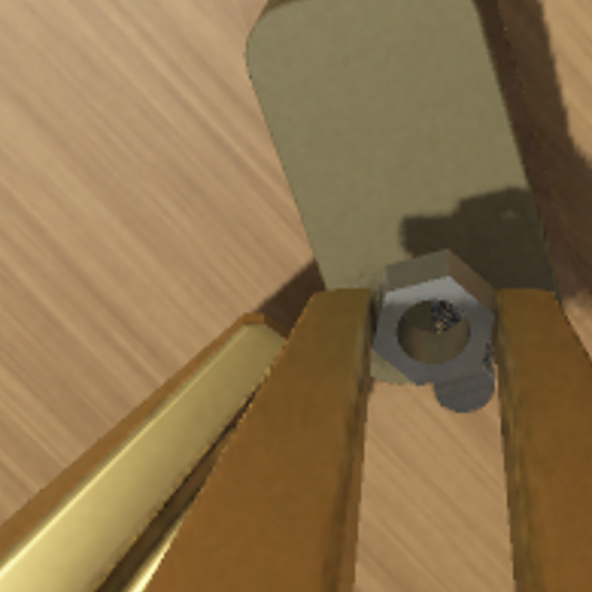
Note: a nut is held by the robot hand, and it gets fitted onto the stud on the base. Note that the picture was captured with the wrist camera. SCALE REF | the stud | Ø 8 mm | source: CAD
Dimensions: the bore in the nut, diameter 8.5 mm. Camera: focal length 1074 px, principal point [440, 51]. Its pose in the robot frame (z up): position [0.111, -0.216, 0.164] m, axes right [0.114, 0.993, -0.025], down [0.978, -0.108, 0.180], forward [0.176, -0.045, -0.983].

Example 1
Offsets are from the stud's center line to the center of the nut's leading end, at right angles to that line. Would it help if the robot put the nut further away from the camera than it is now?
Yes
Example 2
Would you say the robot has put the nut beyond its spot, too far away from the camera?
No
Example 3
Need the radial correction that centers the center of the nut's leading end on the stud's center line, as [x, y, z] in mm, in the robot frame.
[12.5, 2.3, -1.6]
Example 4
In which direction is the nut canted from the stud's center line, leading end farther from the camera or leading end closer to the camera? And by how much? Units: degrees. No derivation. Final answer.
0°
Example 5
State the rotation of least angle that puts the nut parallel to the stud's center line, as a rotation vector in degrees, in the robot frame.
[0, 0, 0]
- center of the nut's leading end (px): [433, 301]
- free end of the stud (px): [463, 387]
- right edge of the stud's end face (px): [494, 386]
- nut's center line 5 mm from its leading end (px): [433, 323]
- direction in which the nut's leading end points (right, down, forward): [-0.01, -0.30, 0.95]
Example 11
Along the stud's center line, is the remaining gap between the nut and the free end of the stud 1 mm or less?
yes
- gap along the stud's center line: 0.2 mm
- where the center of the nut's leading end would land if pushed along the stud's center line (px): [433, 300]
